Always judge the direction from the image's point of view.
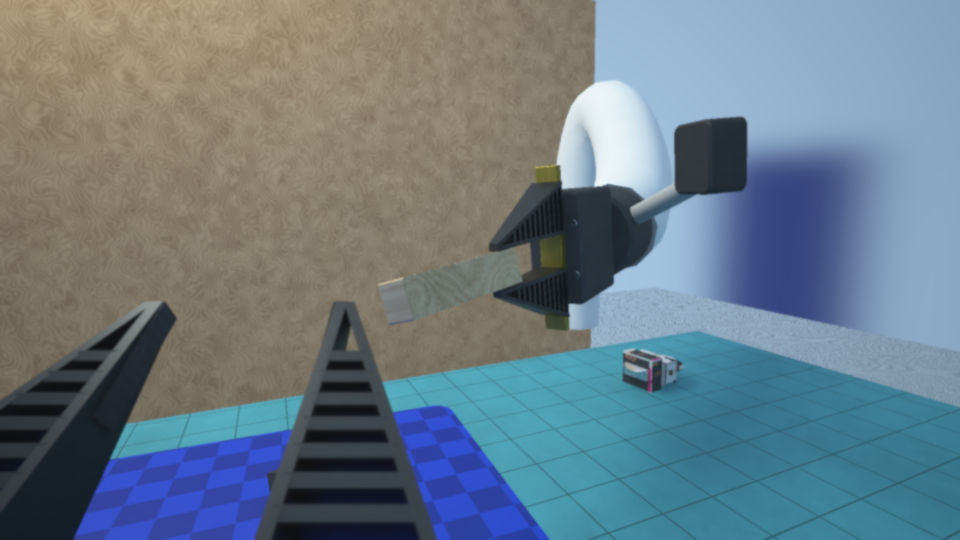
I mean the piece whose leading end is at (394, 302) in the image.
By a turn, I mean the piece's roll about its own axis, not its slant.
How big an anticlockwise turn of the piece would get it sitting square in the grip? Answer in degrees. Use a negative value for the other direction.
-13
